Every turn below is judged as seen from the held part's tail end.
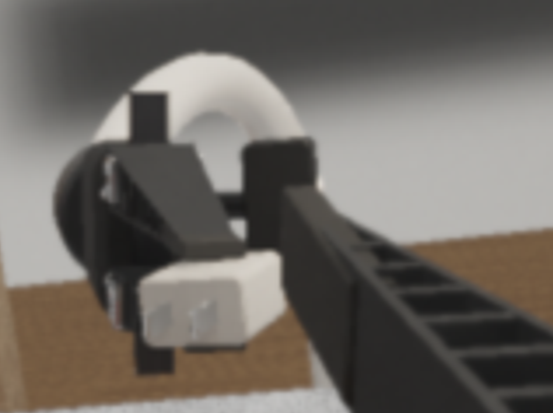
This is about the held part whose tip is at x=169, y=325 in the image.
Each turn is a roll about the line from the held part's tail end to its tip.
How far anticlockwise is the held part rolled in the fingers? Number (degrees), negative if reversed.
-6
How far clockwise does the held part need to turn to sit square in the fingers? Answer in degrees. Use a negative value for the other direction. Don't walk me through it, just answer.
-6
